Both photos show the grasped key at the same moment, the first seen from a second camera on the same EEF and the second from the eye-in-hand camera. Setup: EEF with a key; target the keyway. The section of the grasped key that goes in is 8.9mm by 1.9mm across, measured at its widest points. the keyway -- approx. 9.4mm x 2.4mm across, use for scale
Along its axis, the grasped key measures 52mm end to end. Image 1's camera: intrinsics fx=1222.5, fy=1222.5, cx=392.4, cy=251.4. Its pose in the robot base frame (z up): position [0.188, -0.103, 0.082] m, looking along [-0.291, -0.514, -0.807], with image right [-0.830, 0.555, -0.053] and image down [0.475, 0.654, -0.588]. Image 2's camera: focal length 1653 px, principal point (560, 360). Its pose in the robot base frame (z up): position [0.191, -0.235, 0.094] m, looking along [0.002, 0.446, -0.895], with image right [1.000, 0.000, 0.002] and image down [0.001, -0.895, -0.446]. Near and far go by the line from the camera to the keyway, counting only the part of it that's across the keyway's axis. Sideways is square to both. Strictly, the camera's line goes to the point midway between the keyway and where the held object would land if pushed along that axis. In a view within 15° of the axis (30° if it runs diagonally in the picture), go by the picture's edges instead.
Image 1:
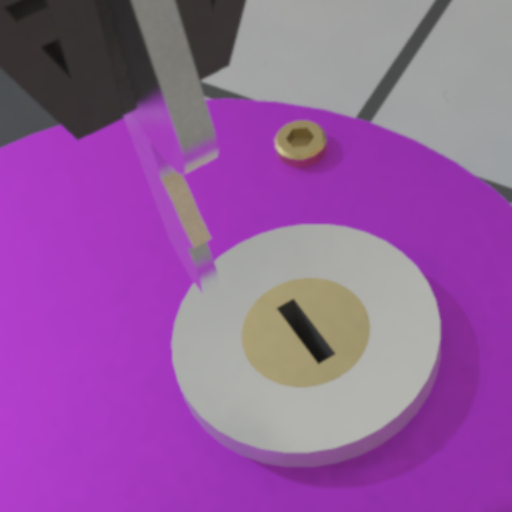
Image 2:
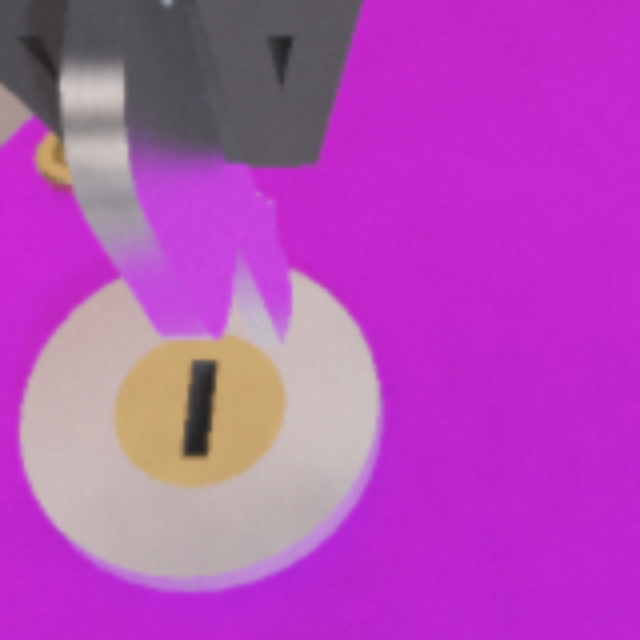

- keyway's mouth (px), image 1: (305, 331)
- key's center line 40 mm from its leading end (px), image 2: (164, 30)
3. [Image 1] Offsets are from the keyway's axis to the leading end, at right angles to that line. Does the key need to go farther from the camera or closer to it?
Farther from the camera, by 3.2 mm.
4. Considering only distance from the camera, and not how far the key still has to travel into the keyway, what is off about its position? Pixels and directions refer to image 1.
It is too close to the camera
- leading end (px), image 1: (205, 281)
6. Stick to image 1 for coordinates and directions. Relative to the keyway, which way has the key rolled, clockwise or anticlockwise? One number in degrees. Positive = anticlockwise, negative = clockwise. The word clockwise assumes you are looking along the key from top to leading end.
0.0
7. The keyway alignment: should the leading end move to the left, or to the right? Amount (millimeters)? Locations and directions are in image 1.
right, 9.1 mm
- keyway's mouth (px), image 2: (200, 408)
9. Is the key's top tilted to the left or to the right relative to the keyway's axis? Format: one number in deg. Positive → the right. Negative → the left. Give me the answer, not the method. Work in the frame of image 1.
-1.9
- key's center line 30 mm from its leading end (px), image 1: (122, 50)
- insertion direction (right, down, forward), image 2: [0.00, 0.45, 0.90]
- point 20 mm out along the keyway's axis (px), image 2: (149, 298)
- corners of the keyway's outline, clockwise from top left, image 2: (191, 359), (218, 359), (208, 457), (181, 457)
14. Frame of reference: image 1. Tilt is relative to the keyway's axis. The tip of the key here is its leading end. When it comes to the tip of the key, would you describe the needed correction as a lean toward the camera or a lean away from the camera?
Away
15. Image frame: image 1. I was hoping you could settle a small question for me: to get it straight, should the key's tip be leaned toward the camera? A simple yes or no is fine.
No
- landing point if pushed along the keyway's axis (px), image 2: (310, 406)
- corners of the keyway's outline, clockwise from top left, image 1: (276, 308), (293, 298), (336, 354), (318, 364)
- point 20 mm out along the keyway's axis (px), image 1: (284, 226)
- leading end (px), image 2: (279, 306)
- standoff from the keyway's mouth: 18.4 mm
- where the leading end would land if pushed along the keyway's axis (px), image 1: (233, 374)
